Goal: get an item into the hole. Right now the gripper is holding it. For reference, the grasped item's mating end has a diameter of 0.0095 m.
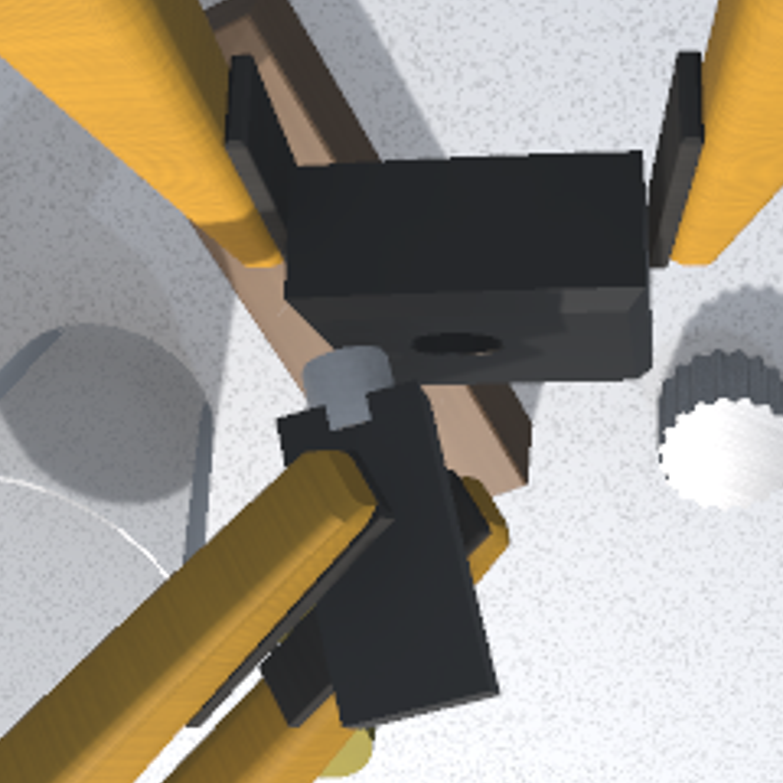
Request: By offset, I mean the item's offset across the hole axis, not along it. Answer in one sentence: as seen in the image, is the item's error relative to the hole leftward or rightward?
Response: Its error is leftward.
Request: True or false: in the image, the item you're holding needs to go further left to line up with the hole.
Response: False
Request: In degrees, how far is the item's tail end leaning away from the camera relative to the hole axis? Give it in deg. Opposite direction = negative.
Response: -6
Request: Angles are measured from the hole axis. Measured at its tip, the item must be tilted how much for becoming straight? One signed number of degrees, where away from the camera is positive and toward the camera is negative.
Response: -6°
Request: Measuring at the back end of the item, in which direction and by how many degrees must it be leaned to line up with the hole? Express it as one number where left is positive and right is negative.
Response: +13°
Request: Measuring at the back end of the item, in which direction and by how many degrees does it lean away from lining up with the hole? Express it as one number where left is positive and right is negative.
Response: -13°
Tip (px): [343, 362]
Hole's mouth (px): [457, 345]
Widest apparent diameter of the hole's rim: 93 px
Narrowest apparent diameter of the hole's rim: 22 px
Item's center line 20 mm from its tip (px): [383, 539]
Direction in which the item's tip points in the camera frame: [-0.24, -0.95, 0.20]
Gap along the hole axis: 1.3 mm
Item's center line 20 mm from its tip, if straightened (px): [340, 546]
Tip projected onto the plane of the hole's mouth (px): [344, 350]
